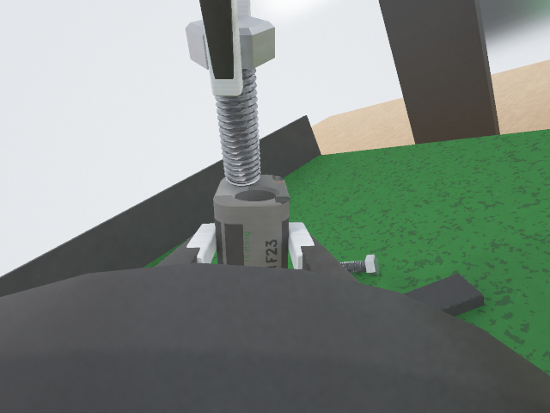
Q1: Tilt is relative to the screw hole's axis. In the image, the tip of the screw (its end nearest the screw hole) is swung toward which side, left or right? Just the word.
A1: right
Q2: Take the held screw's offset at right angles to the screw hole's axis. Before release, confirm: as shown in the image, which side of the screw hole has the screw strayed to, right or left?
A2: Left
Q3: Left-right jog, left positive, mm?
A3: -5 mm
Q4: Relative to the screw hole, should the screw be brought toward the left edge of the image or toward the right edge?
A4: It should be brought toward the right edge.
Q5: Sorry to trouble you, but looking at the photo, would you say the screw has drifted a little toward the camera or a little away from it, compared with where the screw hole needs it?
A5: away
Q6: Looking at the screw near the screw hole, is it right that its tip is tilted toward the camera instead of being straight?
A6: No
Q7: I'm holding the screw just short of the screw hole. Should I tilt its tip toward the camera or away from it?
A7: Toward the camera.
